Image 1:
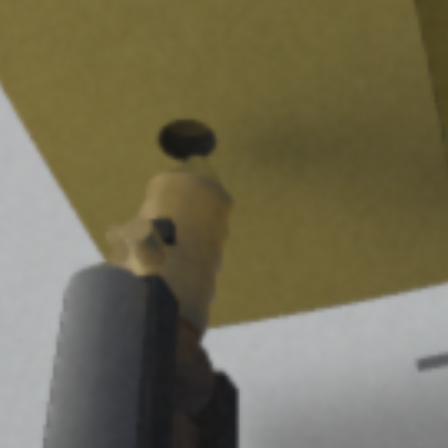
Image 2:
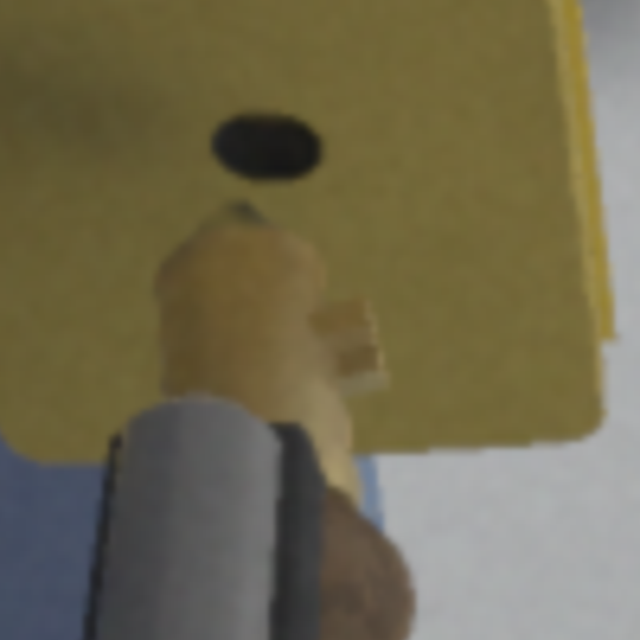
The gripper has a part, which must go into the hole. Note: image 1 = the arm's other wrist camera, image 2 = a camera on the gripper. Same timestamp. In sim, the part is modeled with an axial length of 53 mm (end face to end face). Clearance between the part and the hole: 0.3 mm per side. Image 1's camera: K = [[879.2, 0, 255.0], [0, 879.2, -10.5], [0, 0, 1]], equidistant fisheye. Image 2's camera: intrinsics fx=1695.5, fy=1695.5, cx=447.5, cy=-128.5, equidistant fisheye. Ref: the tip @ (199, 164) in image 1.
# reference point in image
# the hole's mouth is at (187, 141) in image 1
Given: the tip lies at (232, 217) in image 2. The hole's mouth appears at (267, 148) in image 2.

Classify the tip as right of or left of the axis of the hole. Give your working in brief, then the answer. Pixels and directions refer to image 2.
Tip at (232, 217), hole at (267, 148)
Gap along the axis ≈ 6.6 mm
Pushed straight in, it lands at (239, 154)
Its miss has a component of 27.3 px left
Scale that way ≈ 12.11 px/mm
Offset = 27.3 / 12.11 = 2.3 mm
So: left

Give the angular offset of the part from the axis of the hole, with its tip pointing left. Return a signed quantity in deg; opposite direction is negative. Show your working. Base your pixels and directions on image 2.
Tip at (232, 217)
10 mm back along its center line: (243, 313)
If it were straight, that would be at (221, 320)
The difference has a component of 21.5 px right
At about 13.11 px/mm, that's 21.5 / 13.11 = 1.6 mm
Its rear end leans asin(1.6 / 10) = 9° that way, so its tip points left
So: 9
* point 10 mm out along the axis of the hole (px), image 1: (183, 185)
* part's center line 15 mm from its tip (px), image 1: (178, 244)
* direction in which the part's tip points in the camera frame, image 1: [0.15, -0.63, 0.76]
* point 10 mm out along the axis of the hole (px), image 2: (257, 246)
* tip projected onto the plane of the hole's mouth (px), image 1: (201, 135)
